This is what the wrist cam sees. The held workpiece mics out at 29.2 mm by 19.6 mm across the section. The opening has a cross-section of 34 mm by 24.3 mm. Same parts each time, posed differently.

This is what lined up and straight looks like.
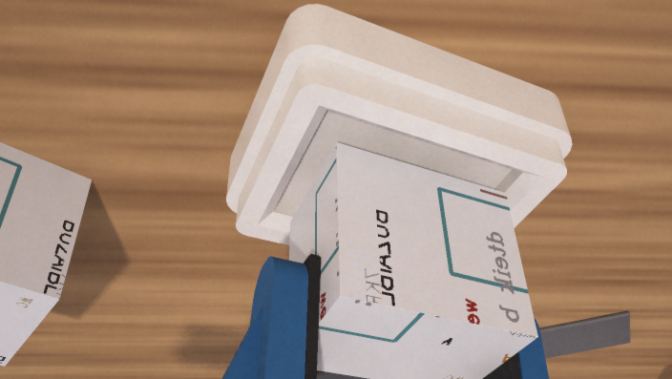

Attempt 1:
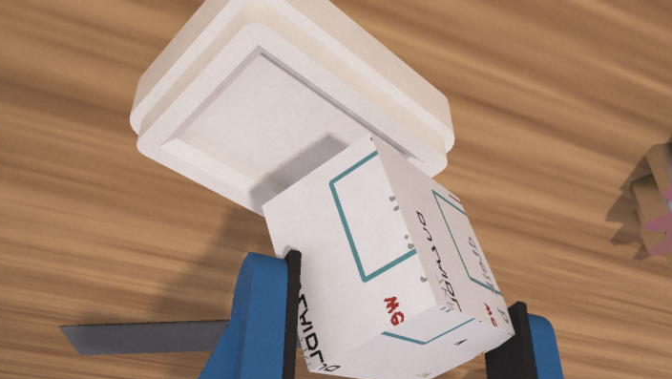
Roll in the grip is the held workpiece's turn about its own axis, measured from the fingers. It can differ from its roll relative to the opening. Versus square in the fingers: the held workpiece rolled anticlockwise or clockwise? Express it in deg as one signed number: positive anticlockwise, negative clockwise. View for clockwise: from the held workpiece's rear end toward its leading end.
-30
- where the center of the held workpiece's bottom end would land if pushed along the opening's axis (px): (364, 132)

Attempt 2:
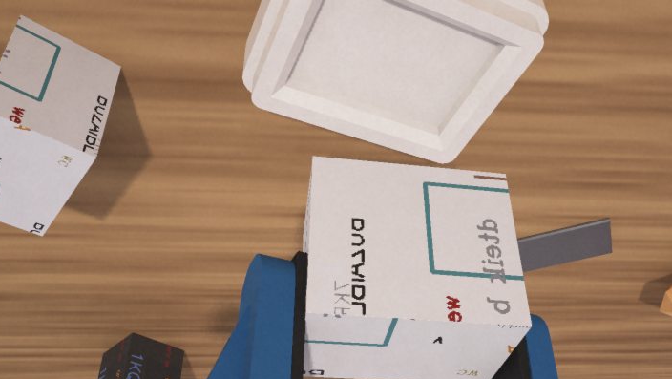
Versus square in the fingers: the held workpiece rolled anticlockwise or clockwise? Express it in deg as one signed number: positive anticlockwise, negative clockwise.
16
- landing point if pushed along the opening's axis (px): (387, 84)

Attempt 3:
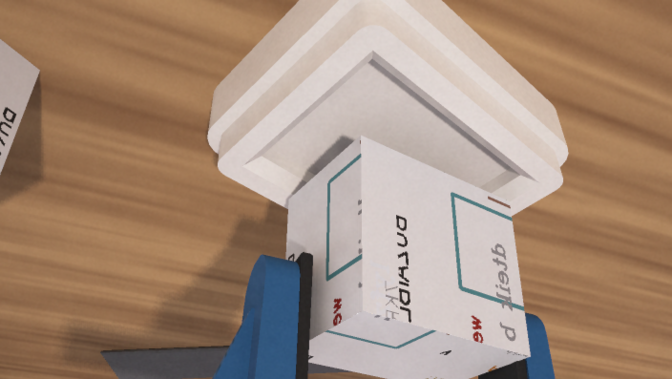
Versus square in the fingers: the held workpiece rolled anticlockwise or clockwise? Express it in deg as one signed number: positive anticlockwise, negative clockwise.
-11
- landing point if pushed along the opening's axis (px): (399, 189)

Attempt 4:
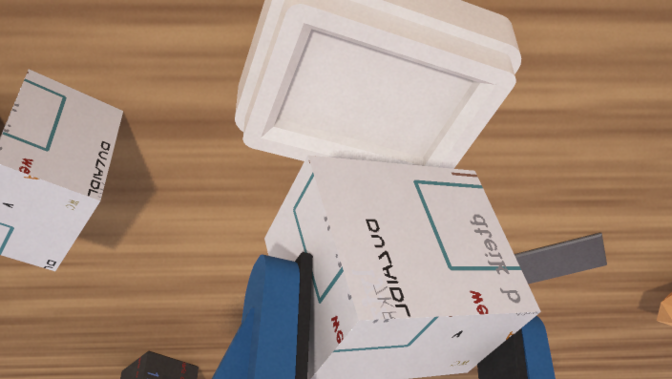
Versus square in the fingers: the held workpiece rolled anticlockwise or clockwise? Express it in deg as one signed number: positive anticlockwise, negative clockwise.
0
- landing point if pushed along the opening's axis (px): (362, 82)
